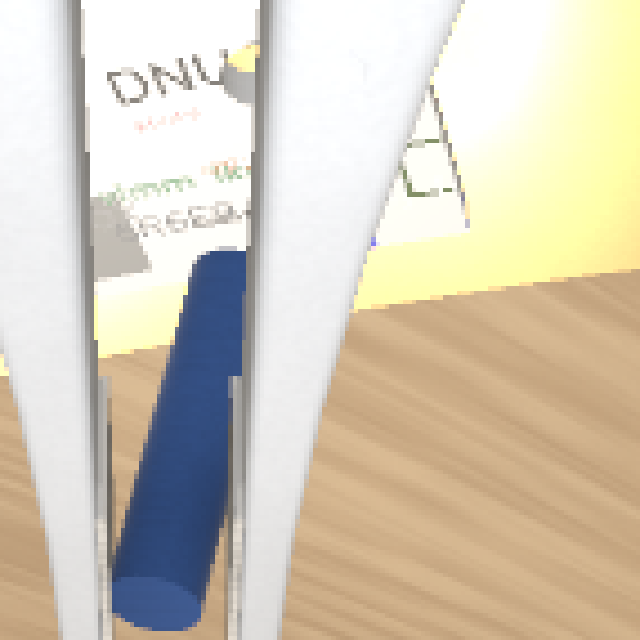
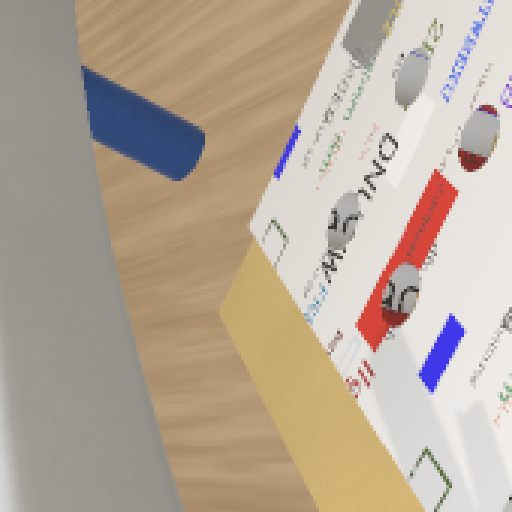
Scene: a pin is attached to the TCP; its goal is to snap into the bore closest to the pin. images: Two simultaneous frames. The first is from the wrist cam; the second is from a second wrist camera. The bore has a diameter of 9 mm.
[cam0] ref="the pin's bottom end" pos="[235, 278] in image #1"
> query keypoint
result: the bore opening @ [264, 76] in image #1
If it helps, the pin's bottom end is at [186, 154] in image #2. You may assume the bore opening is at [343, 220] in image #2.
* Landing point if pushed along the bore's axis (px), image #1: [230, 72]
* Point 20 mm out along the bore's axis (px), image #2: [224, 184]
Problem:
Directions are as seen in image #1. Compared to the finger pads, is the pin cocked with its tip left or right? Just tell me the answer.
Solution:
Right
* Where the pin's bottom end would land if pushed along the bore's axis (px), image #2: [355, 206]
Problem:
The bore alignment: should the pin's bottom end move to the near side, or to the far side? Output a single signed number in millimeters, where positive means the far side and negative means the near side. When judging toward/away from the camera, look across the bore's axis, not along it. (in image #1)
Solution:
0.7
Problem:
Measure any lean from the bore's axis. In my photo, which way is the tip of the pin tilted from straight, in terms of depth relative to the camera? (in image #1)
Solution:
Away from the camera
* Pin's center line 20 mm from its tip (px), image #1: [193, 444]
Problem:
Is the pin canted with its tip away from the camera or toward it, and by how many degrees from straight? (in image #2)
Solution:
Tip away from the camera, 8°
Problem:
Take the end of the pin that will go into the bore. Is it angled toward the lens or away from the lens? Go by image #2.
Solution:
Away from the lens
